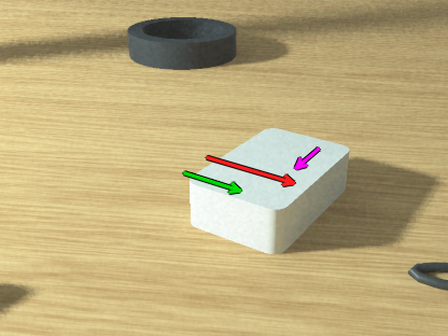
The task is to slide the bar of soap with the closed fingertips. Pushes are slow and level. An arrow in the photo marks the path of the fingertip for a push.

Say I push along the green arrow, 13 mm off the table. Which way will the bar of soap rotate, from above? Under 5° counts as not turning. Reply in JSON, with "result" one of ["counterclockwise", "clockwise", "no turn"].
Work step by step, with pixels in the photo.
The push goes from (184, 173) to (239, 190).
In the photo, it goes mostly right.
The center of mass is at (273, 184).
The push's line passes below the center of mass.
Pushing right, below the center of mass, turns it counterclockwise.
Answer: {"result": "counterclockwise"}
